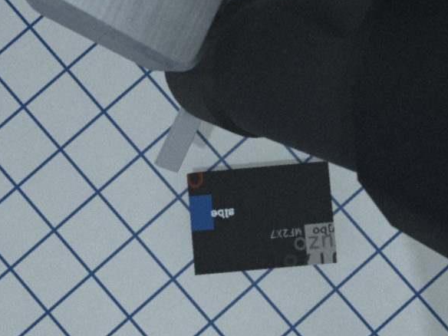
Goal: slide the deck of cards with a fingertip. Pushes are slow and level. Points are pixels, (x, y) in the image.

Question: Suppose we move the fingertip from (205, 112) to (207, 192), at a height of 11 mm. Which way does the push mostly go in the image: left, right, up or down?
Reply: down

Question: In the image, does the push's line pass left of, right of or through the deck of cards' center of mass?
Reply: Left of it

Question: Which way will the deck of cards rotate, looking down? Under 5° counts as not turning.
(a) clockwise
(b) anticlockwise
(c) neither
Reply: b
